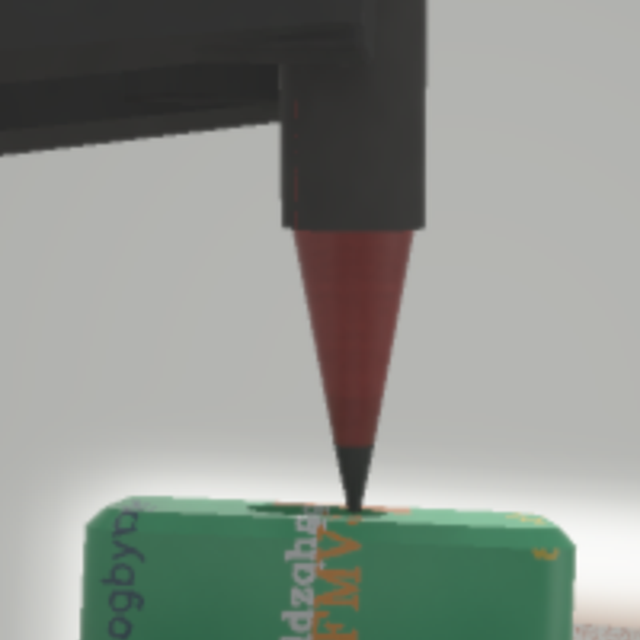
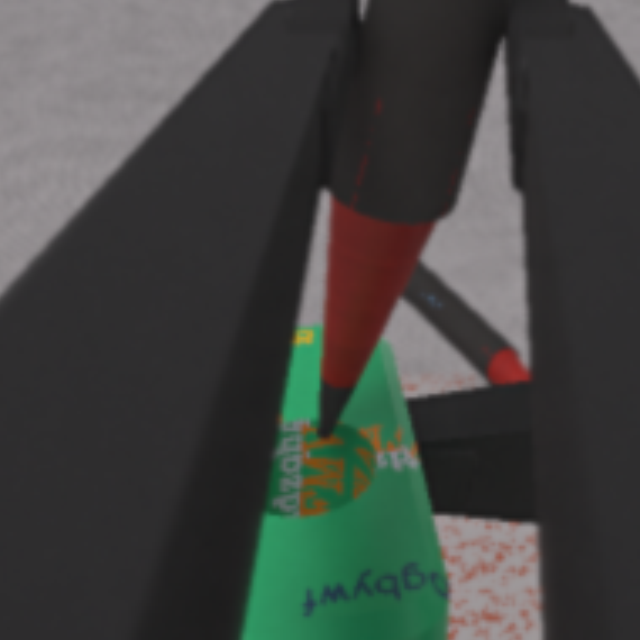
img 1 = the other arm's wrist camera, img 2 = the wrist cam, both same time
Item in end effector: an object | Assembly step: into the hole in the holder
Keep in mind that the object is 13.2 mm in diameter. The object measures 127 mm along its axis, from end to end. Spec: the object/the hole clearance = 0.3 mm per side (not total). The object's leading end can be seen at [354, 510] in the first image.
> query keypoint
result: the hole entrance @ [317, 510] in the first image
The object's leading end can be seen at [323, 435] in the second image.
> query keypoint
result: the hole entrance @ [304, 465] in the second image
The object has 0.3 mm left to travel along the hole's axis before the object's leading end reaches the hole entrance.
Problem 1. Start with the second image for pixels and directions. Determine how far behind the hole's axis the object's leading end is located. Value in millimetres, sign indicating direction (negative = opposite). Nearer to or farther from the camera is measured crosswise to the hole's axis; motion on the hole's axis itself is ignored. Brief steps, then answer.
The second image: leading end at [323, 435], hole at [304, 465]
The first image: leading end at [354, 510], hole at [317, 510]
Let g be the gap along the axis, d the offset away from the second image's camera, and s the offset to the right in the second image
s ≈ 1.8 mm
In the second image it looks 2.5 mm out along the axis: 0.8 g + 0.6 d = 2.5
In the first image it looks 3.5 mm across the axis (right is positive): 0.99 d - 0.13 s = 3.5
Solving: g = 0.3 mm, d = 3.8 mm
=> 3.8
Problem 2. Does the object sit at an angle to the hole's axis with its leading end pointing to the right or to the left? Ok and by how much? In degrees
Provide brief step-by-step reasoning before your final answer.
Leading end at [323, 435]
30 mm back along its center line: [397, 158]
If it were straight, that would be at [332, 149]
The difference has a component of 65.8 px to the right
At about 10.68 px/mm, that's 65.8 / 10.68 = 6.2 mm
Its back end leans asin(6.2 / 30) = 12° that way, so its leading end points to the left
=> 12° left
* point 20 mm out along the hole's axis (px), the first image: [327, 305]
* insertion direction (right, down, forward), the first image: [-0.05, 1.00, 0.00]
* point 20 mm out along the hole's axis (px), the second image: [309, 272]
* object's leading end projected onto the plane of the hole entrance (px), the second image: [323, 438]
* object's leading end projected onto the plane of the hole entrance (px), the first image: [354, 513]
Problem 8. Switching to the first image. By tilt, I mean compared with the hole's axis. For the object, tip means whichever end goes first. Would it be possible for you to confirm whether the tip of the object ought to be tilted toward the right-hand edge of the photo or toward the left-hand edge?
It ought to be tilted toward the left-hand edge.
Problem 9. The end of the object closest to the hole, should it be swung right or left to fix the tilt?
It should be swung left.
